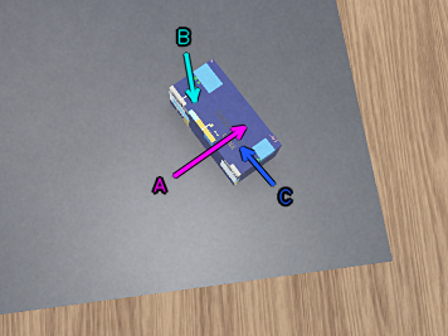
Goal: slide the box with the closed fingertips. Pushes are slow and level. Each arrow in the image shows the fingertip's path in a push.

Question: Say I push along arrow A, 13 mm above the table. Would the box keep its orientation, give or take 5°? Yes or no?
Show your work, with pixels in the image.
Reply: The push goes from (175, 175) to (244, 127).
In the image, it goes mostly right.
The center of mass is at (223, 122).
The push's line passes below the center of mass.
Pushing right, below the center of mass, turns it counterclockwise.
Answer: No
